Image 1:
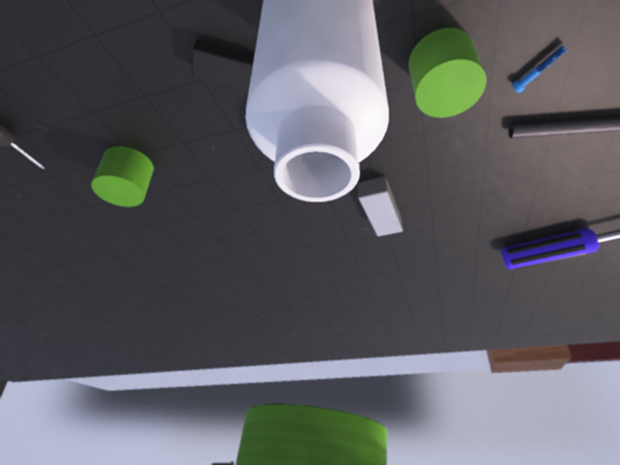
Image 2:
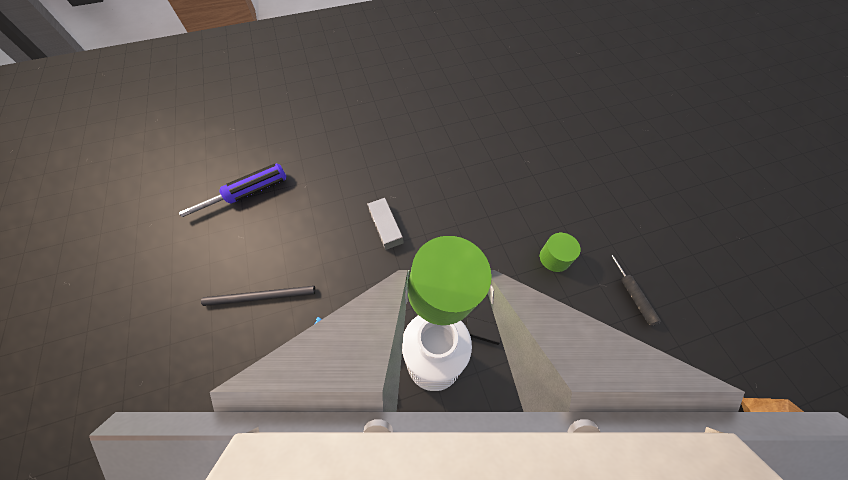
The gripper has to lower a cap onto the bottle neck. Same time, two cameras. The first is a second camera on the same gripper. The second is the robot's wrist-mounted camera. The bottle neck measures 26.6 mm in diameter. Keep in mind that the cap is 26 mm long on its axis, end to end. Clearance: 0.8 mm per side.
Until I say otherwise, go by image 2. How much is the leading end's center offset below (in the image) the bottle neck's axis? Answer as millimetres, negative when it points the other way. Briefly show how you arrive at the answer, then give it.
Leading end at (441, 290), bottle neck at (437, 336)
Gap along the axis ≈ 68.0 mm
Pushed straight on, it lands at (437, 327)
Its miss has a component of 9.2 px up in the image
Scale that way ≈ 1.58 px/mm
Offset = 9.2 / 1.58 = 5.8 mm
So: -5.8
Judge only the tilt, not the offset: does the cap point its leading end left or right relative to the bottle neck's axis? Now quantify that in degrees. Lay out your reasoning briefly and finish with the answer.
Leading end at (441, 290)
20 mm back along its center line: (449, 276)
If it were straight, that would be at (444, 273)
The difference has a component of 5.3 px right
At about 2.46 px/mm, that's 5.3 / 2.46 = 2.2 mm
Its back end leans asin(2.2 / 20) = 6° that way, so its leading end points left
So: Left, 6 degrees
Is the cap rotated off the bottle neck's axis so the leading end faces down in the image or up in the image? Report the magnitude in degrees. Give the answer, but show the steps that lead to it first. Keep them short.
Leading end at (441, 290)
20 mm back along its center line: (449, 276)
If it were straight, that would be at (444, 273)
The difference has a component of 2.6 px down in the image
At about 2.28 px/mm, that's 2.6 / 2.28 = 1.1 mm
Its back end leans asin(1.1 / 20) = 3° that way, so its leading end points up in the image
So: Up, 3 degrees
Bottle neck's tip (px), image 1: (316, 176)
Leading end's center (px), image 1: (315, 421)
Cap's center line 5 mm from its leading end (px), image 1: (313, 446)
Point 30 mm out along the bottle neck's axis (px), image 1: (315, 261)
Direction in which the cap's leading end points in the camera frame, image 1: [0.12, -0.80, 0.59]
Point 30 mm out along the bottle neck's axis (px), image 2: (439, 324)
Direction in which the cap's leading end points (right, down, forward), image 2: [-0.11, 0.41, 0.91]
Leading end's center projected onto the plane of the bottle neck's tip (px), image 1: (317, 188)
